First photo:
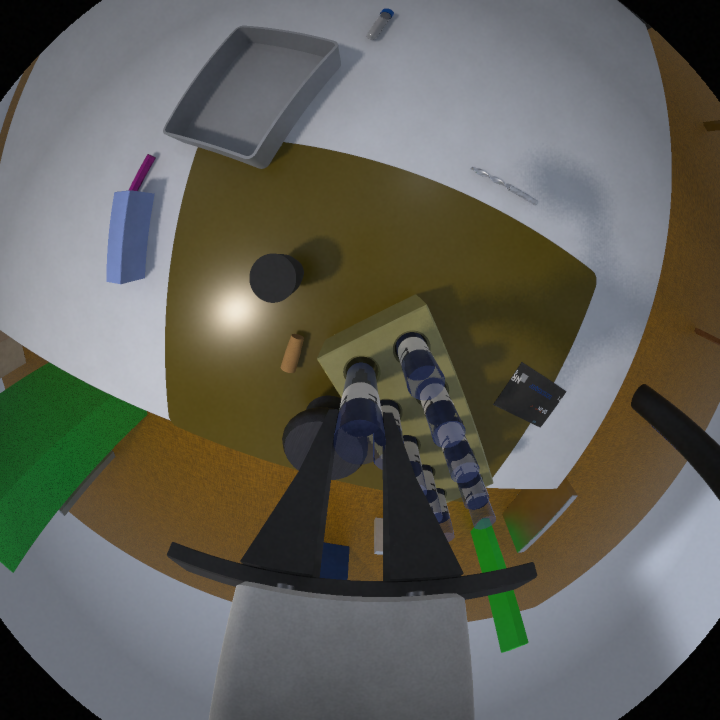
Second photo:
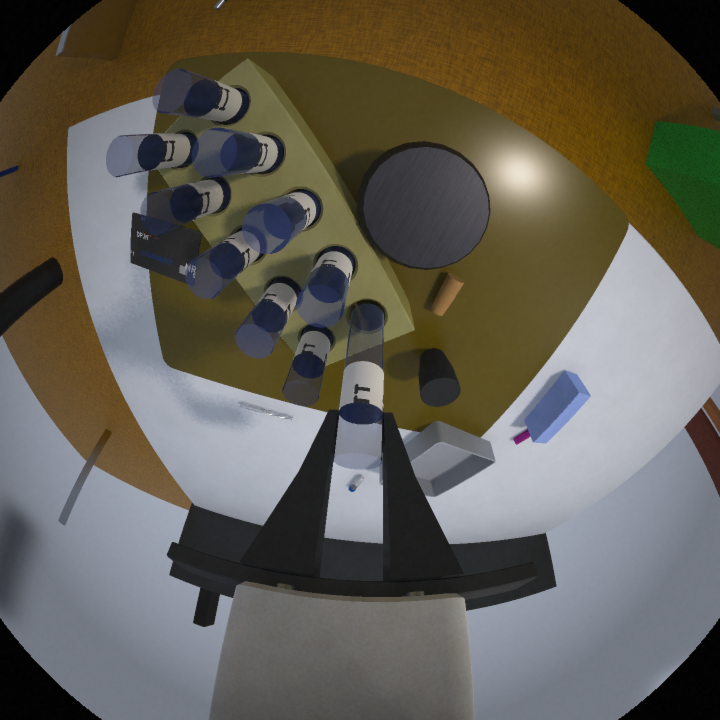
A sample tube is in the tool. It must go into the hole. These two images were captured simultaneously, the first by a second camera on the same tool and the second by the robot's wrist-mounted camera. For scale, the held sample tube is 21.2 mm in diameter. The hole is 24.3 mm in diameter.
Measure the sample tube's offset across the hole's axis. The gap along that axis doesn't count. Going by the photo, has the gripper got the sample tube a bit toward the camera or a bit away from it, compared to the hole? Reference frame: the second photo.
A bit toward the camera, 2.2 mm.
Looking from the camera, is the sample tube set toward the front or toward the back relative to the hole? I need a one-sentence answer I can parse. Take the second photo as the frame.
It is set toward the front.
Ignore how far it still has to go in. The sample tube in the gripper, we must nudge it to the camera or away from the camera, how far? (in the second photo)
Away from the camera, 2.2 mm.
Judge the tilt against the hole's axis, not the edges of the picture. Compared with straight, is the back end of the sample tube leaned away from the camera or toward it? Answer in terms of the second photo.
Away from the camera
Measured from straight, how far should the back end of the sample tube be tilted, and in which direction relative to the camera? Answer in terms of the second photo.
10°, toward the camera
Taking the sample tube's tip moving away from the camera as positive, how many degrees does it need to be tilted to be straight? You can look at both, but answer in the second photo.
10°
